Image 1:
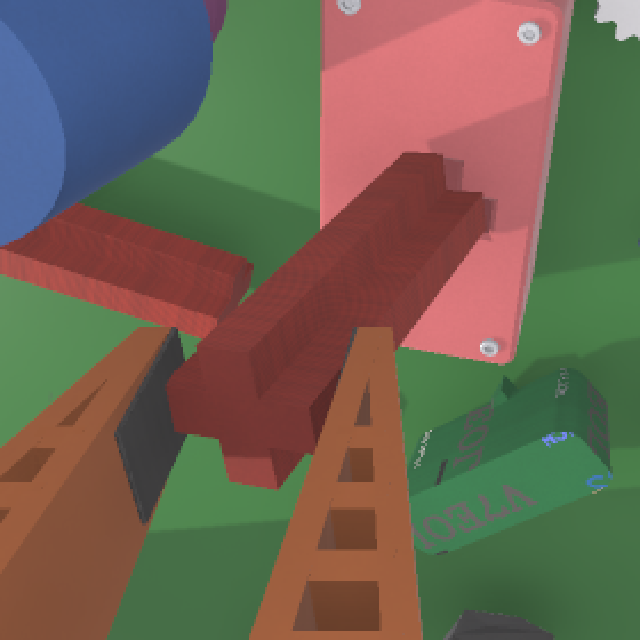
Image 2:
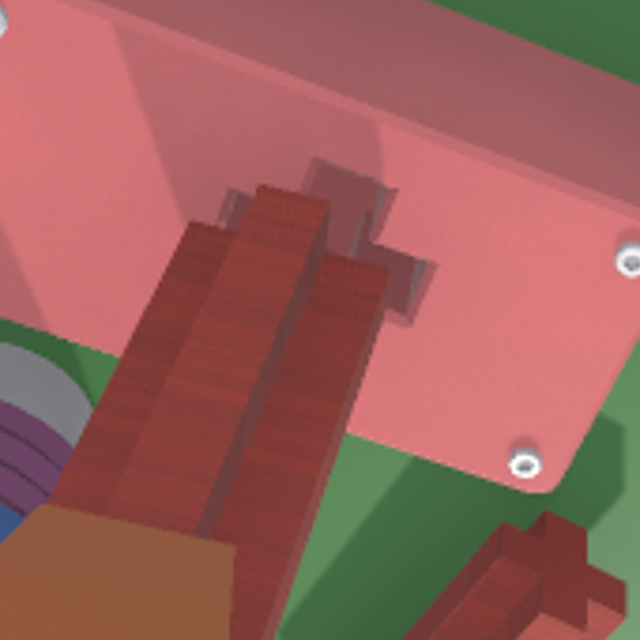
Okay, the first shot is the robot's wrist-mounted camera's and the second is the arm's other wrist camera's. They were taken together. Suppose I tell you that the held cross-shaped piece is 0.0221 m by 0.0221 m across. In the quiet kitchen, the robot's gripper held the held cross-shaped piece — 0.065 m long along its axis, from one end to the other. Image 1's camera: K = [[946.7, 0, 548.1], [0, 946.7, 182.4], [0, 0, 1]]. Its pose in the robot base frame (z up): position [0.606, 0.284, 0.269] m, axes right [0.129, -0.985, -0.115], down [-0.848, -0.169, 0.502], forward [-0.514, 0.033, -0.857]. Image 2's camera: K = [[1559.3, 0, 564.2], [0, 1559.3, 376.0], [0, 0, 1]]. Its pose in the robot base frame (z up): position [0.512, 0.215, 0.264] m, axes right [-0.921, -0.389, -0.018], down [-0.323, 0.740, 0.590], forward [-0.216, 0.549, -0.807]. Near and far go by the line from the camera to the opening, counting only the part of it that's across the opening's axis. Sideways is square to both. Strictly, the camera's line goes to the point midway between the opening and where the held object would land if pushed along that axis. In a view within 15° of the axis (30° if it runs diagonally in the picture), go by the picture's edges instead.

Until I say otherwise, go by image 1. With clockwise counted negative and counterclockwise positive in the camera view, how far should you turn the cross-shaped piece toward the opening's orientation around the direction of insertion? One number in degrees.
-12°
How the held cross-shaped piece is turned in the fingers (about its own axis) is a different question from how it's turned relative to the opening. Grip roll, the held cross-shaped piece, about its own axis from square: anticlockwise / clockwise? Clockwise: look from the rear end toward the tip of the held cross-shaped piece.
anticlockwise
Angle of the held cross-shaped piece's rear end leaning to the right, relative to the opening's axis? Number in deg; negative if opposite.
-11
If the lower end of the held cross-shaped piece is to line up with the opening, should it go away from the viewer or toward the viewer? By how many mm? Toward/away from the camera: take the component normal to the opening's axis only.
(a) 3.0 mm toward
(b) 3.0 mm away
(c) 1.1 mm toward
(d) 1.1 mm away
b
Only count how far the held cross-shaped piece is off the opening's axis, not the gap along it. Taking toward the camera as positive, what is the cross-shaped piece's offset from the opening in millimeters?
3.0 mm
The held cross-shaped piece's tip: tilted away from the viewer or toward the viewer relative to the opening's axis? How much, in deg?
away, 1 deg
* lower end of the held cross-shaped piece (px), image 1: (430, 206)
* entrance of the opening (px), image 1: (433, 209)
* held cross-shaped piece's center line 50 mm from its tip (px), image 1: (295, 356)
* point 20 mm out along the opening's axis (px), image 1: (409, 269)
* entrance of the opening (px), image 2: (322, 260)
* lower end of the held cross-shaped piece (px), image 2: (289, 269)
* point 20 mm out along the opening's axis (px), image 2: (293, 364)
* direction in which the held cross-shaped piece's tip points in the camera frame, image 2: [0.14, -0.69, 0.71]
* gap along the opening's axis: 3.8 mm
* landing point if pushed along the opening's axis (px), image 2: (294, 251)
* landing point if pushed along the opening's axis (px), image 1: (434, 196)
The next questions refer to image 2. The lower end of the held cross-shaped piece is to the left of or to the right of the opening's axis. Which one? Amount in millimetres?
left, 3.2 mm
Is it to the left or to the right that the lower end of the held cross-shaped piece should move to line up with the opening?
right
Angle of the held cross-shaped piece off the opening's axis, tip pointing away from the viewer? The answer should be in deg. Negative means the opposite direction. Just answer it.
-10
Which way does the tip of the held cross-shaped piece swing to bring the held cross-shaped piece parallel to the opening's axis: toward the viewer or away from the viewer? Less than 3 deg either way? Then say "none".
away
